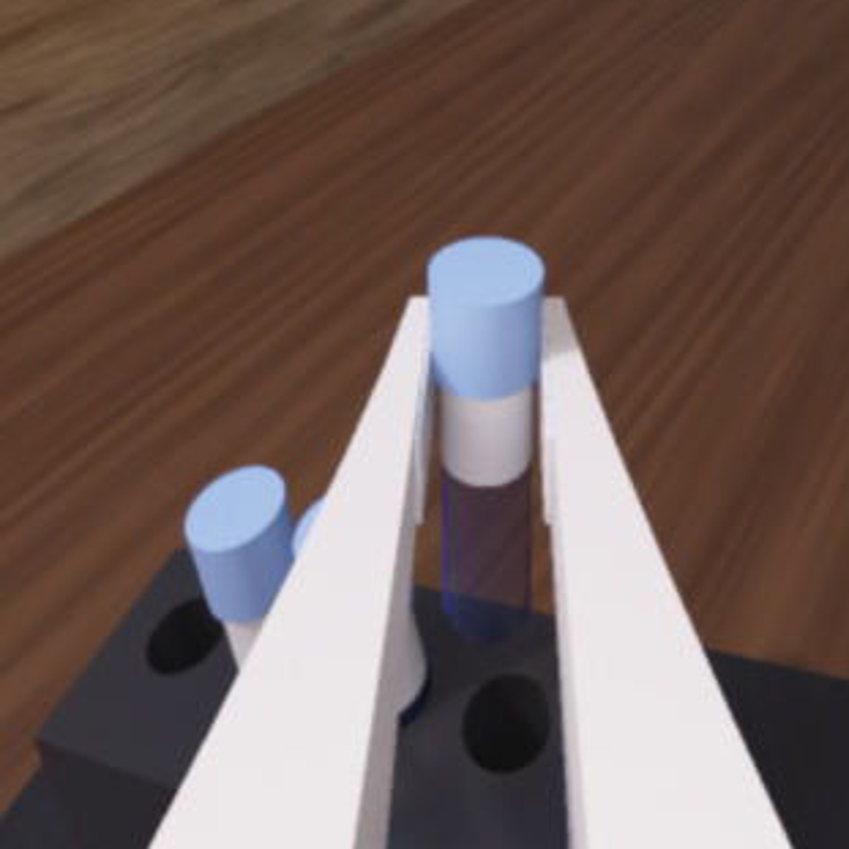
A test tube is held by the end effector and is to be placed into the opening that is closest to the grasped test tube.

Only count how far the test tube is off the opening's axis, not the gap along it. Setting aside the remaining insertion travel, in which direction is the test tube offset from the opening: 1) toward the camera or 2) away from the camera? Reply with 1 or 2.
2
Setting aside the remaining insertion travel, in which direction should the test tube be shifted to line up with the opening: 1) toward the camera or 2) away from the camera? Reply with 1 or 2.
1
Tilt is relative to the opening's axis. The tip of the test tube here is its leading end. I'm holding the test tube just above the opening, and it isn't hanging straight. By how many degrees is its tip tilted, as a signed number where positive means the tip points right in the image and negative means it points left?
-10°
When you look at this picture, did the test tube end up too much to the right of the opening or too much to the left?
right
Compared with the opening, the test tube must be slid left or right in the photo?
Left
